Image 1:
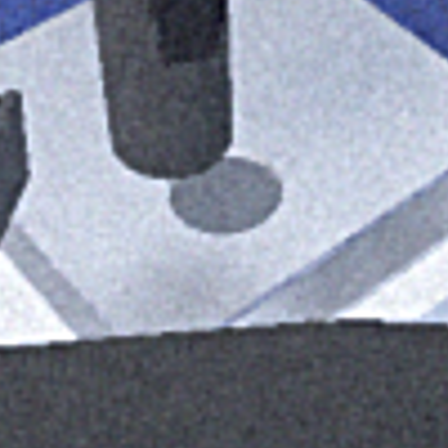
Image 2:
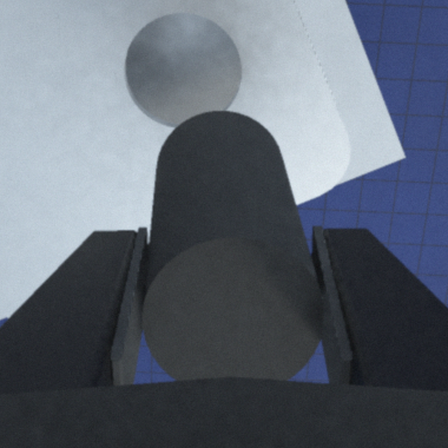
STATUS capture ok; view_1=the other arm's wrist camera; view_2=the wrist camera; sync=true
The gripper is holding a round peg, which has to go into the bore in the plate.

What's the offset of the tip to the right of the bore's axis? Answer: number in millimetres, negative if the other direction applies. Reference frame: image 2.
8.6
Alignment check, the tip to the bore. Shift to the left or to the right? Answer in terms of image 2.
Left
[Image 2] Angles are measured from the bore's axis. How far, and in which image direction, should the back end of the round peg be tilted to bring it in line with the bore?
2° to the left
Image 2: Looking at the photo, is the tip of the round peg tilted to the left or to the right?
To the left.
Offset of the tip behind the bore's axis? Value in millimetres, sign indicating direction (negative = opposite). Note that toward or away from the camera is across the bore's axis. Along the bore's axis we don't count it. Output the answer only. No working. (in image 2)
10.0
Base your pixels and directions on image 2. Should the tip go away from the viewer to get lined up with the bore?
No
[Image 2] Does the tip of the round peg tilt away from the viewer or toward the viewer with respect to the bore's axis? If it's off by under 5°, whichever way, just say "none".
none
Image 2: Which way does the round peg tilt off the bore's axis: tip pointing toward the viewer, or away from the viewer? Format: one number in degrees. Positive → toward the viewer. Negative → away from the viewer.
-1
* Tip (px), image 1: x=171, y=133
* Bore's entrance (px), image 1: x=225, y=190
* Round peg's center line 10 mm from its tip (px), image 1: x=168, y=96
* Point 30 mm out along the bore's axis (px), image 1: x=217, y=86
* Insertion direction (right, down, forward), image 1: [0.01, 0.71, 0.70]
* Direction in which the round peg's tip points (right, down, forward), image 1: [-0.02, 0.69, 0.72]
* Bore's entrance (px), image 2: x=182, y=72
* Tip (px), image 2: x=220, y=172
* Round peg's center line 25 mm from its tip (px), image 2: x=225, y=229
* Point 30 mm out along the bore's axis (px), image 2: x=175, y=118
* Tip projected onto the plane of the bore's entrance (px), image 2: x=220, y=122
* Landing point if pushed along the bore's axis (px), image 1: x=182, y=229
